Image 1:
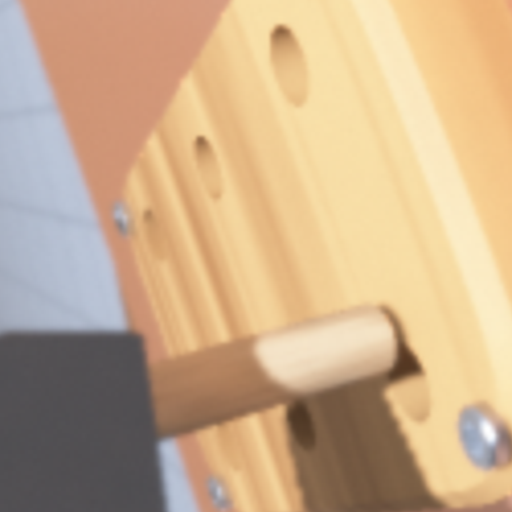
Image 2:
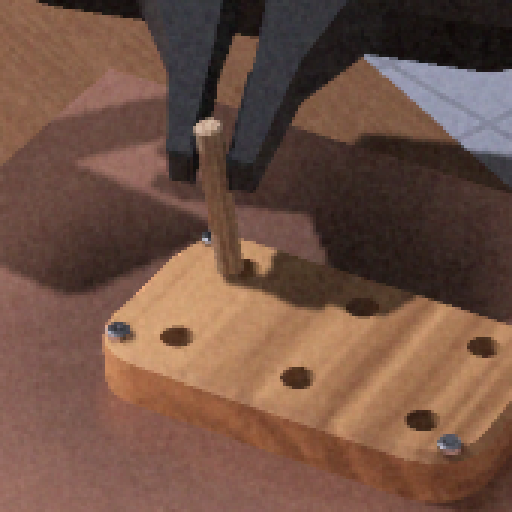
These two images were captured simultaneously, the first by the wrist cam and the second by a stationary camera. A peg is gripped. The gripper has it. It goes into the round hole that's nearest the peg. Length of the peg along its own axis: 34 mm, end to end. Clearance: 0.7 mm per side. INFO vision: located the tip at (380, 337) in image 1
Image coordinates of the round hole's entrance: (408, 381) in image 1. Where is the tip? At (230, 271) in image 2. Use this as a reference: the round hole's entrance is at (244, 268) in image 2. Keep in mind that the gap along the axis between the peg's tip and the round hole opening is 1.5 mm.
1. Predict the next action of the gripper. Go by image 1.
Swing the peg's rear end 2.2 deg toward the bottom of the picture and 7.2 deg to the far side, pivoting on its tip. Shift the peg 4.0 mm toward the bottom of the picture and 1.0 mm to the far side. Then guide it straight in.
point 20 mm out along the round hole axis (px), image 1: (175, 464)
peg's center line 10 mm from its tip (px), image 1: (270, 369)
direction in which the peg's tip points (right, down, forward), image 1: [0.93, -0.25, 0.28]
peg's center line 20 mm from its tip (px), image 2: (217, 186)
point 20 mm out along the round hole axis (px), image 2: (244, 185)
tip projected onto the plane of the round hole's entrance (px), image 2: (230, 277)
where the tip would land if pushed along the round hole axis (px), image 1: (396, 331)
